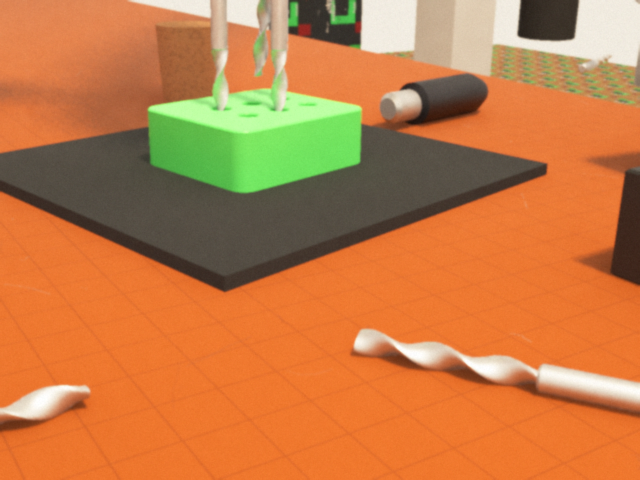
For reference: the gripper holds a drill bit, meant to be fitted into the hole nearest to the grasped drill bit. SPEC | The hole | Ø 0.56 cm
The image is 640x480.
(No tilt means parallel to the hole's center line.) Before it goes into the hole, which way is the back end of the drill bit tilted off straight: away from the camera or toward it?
The back end is tilted 6° toward the camera.
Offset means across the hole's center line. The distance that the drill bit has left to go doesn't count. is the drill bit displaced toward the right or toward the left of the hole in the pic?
toward the right
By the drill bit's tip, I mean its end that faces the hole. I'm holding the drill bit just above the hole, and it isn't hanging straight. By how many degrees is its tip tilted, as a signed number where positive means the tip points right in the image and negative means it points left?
-6°
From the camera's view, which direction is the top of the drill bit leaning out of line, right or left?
Right
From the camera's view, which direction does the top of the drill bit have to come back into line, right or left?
Left
